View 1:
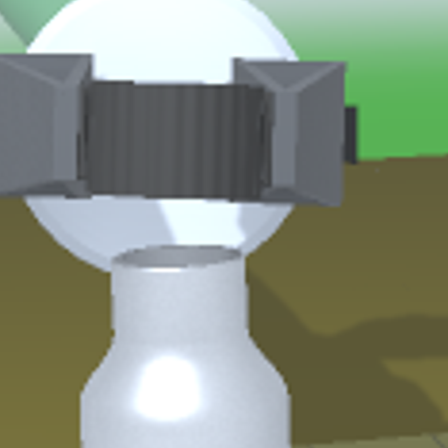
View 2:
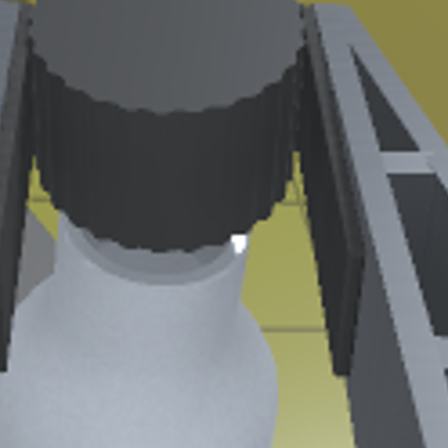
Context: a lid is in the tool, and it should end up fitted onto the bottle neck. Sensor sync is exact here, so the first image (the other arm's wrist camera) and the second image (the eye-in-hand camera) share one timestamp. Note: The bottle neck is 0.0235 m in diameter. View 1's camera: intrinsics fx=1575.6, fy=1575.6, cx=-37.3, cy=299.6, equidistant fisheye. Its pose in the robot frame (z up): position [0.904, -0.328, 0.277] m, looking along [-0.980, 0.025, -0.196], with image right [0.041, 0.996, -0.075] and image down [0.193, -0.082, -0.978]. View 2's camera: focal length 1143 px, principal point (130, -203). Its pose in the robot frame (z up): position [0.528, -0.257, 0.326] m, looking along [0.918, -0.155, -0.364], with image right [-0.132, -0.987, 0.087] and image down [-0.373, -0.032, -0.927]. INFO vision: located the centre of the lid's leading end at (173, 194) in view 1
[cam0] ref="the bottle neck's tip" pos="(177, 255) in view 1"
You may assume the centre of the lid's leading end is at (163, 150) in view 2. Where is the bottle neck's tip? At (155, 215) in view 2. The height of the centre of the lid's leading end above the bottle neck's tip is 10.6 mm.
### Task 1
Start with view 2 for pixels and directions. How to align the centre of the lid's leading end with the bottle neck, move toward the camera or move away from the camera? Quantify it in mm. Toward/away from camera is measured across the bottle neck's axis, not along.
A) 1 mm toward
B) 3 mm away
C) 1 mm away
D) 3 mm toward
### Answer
C

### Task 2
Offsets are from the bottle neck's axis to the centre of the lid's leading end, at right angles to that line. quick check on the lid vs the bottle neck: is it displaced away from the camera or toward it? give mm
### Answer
toward the camera, 1 mm

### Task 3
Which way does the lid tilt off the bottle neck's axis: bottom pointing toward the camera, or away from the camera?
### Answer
away

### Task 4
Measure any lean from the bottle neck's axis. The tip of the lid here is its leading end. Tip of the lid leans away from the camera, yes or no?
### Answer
Yes

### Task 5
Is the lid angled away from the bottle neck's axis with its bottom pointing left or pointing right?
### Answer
right
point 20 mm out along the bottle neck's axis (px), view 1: (170, 141)
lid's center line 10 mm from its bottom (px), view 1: (175, 137)
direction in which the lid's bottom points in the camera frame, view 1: [-0.02, 0.99, 0.12]
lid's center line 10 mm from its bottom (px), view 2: (165, 83)
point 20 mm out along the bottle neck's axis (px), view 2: (171, 78)
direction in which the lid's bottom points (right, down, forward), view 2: [0.00, 0.90, 0.44]
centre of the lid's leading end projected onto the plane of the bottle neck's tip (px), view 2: (155, 221)
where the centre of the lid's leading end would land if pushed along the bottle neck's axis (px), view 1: (177, 254)

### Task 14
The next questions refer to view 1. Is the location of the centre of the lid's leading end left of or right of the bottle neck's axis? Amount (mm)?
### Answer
0 mm

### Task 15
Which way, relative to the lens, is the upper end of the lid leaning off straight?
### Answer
Away from the lens

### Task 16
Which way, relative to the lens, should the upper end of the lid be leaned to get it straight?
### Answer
Toward the lens
